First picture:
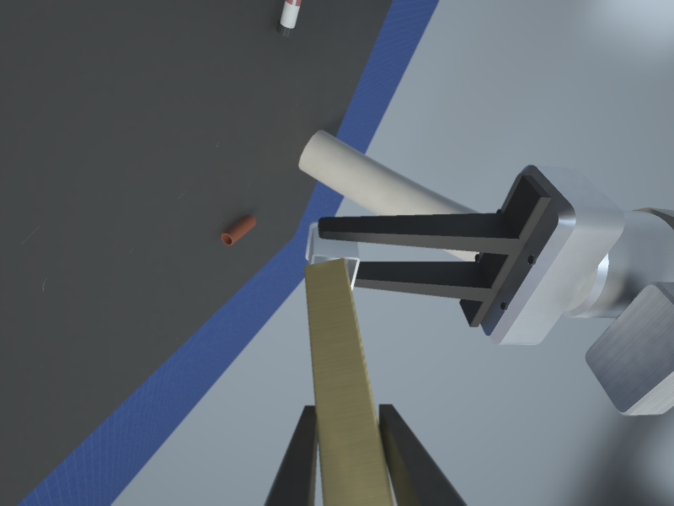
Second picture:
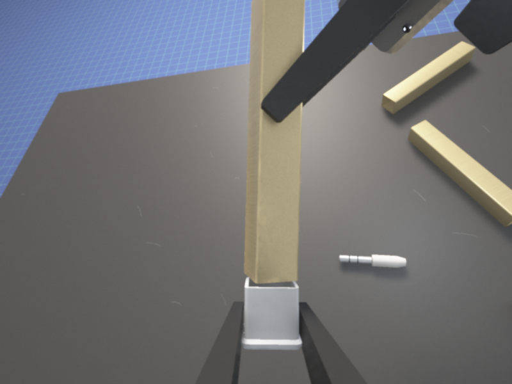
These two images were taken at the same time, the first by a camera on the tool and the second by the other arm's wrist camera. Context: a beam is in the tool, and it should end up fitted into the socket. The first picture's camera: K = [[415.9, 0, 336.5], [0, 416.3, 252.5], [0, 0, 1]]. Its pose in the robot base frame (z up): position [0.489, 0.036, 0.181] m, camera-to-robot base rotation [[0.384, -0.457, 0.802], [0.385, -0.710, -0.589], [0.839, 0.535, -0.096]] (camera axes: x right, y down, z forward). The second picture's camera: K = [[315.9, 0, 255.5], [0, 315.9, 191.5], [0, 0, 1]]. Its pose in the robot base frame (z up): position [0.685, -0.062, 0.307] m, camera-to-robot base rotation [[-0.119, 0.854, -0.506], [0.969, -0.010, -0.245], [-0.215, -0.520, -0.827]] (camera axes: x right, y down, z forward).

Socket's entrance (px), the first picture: (333, 273)
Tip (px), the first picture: (328, 276)
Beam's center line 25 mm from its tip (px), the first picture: (333, 315)
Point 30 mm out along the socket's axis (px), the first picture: (335, 321)
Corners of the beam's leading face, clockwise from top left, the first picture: (303, 265), (345, 257), (351, 287), (311, 294)
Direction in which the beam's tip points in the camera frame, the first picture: [-0.11, -0.64, 0.76]
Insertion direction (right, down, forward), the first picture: [-0.04, -0.65, 0.76]
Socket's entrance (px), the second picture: (270, 282)
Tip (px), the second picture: (269, 276)
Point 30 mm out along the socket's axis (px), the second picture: (271, 216)
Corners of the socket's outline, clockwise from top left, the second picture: (249, 277), (290, 278), (295, 287), (247, 287)
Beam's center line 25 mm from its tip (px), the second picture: (271, 222)
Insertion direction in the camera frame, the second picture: [-0.01, 1.00, -0.08]
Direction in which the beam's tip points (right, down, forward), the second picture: [-0.03, 1.00, 0.00]
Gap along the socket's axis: 2.3 mm
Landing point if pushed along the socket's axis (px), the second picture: (269, 281)
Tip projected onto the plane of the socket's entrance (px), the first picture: (327, 273)
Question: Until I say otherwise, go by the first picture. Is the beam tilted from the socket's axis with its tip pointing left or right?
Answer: Left
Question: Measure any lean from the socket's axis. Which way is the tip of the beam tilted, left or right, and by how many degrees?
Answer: Left, 4 degrees
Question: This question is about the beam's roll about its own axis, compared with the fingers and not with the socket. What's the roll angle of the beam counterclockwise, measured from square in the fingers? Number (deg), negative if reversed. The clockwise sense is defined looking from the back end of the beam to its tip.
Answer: +10
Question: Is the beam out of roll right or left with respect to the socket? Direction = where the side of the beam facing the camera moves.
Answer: Left
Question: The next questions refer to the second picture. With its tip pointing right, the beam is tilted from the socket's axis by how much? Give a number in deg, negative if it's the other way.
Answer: -1
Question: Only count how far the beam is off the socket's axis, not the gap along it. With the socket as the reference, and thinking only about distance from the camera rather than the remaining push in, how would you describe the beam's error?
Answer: Further from the camera than the target
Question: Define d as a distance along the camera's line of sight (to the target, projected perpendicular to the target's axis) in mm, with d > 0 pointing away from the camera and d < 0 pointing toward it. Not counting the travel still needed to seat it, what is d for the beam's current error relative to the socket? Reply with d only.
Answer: 2.5
